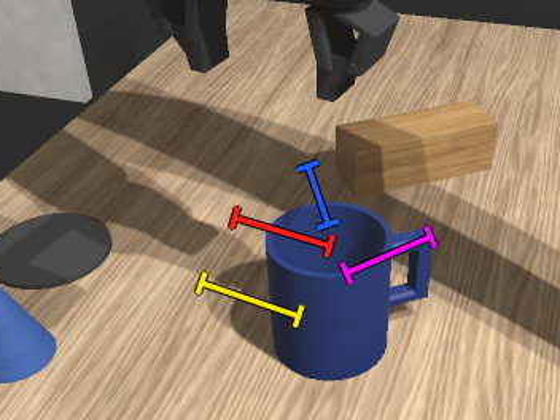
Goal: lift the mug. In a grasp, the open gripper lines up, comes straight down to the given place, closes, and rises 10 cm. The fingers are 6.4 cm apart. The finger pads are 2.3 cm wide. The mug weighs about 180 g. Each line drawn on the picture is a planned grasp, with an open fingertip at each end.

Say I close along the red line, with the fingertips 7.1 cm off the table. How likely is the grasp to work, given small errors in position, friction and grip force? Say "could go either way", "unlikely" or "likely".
likely
